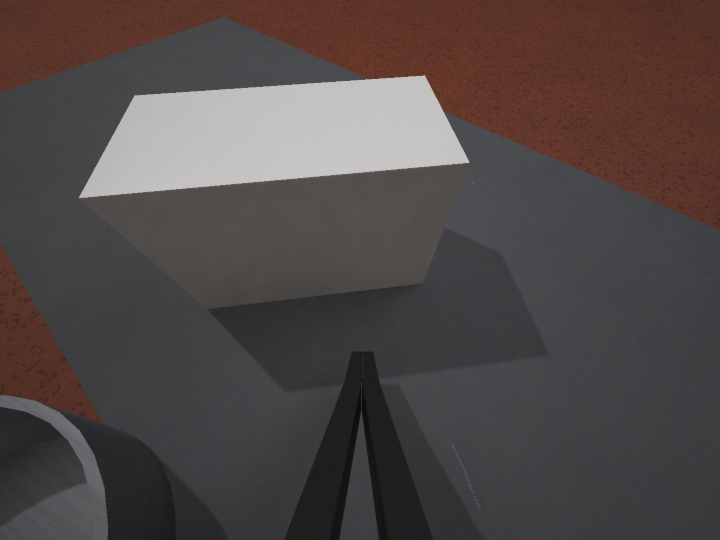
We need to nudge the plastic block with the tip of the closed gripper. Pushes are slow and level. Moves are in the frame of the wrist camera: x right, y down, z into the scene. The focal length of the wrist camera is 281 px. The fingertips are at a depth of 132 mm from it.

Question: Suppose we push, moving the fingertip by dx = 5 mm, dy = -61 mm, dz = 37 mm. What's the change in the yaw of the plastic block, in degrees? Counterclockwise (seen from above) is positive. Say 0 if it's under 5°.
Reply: 20

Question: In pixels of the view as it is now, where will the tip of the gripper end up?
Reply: (369, 242)
